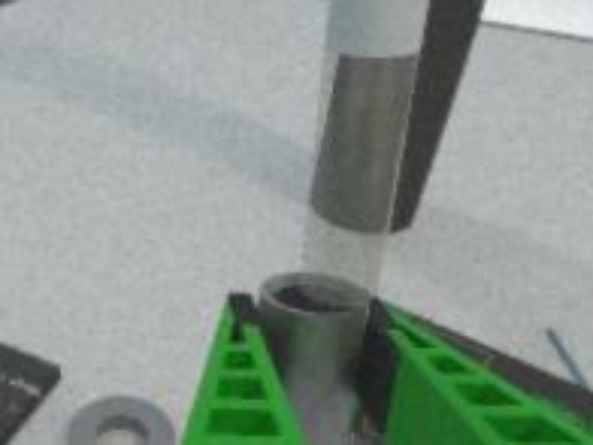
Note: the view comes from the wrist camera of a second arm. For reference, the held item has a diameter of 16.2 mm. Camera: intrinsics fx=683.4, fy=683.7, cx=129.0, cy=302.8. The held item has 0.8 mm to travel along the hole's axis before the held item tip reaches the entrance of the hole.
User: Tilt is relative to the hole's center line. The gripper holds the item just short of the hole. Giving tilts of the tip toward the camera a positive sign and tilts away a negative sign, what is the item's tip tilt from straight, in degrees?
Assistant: -5°

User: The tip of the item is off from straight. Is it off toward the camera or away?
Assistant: away

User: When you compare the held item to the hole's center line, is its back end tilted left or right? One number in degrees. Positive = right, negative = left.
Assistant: -1

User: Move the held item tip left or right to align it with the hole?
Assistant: left

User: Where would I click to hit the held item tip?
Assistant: (337, 291)

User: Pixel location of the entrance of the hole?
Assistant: (314, 292)

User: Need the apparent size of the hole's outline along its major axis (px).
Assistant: 80 px

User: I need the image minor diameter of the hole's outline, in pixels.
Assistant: 30 px

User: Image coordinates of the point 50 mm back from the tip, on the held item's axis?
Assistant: (371, 46)

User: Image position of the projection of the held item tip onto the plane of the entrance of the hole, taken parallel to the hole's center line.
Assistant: (336, 294)

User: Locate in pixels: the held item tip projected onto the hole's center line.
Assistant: (314, 289)

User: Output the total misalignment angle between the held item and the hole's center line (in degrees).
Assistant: 5 degrees
